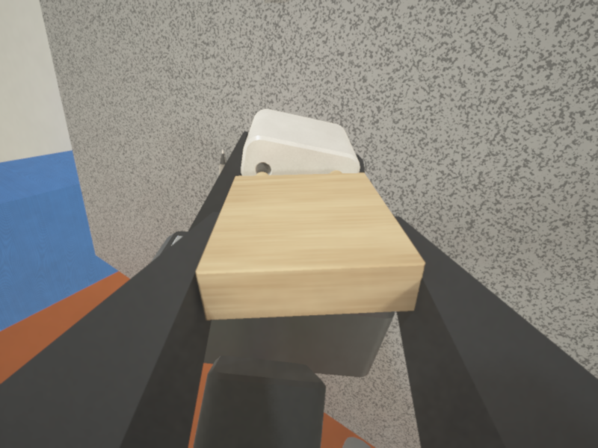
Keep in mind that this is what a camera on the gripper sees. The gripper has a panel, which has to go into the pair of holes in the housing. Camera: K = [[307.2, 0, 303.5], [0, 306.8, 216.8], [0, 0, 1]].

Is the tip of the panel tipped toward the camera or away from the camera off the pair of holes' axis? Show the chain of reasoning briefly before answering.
If it were straight, the panel would be seen about 27° from end-on
It's seen about 21° from end-on
Its tail end leans 27 - 21 = 6° toward the camera, so its tip points away from the camera
Answer: away
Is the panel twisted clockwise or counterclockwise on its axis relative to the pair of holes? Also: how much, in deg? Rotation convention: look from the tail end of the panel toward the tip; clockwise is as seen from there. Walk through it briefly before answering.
Across its tip, its midline runs from x=254, y=179 to x=343, y=177
Matched to the pair of holes, that would run from x=255, y=169 to x=341, y=186
So it's rolled about 13° counterclockwise
Answer: 13° counterclockwise
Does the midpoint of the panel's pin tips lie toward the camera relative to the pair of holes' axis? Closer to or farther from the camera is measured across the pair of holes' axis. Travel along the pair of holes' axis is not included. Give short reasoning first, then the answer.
Tip at x=299, y=178, pair of holes at x=297, y=176
Gap along the axis ≈ 9.0 mm
Pushed straight in, it lands at x=298, y=169
Its miss has a component of 7.1 px toward the camera
Scale that way ≈ 1.97 px/mm
Offset = 7.1 / 1.97 = 3.6 mm
Answer: yes
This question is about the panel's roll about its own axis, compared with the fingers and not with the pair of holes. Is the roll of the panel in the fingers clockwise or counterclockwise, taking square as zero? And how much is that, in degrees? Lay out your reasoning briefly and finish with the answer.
Across its tip, its midline runs from x=254, y=179 to x=343, y=177
Square in the fingers, that would run from x=254, y=177 to x=343, y=178
So it's rolled about 2° counterclockwise
Answer: 2° counterclockwise
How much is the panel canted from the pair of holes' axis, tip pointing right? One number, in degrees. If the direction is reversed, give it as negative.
-1
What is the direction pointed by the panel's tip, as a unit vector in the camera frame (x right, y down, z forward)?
[-0.05, -0.46, 0.88]
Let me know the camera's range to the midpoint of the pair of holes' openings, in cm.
14.4 cm
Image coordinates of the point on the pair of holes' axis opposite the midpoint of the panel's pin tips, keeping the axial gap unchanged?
x=297, y=185
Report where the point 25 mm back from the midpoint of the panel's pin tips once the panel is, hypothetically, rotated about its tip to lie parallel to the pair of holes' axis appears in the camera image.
x=300, y=209
